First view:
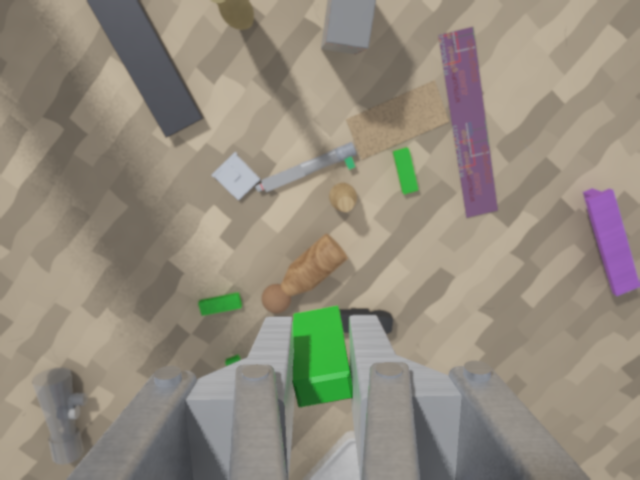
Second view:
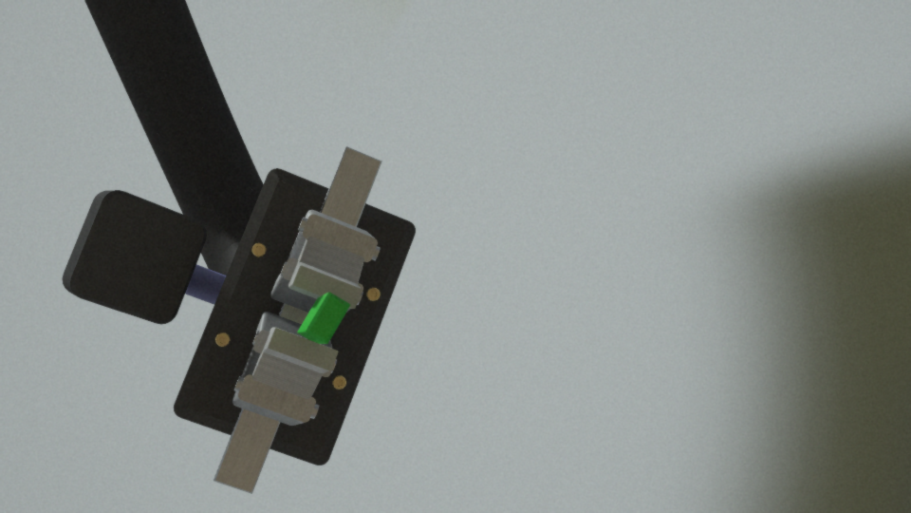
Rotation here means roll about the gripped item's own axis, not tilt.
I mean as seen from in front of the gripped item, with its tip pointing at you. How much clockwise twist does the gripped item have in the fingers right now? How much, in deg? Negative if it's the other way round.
+9.5

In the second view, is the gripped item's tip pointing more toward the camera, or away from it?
toward
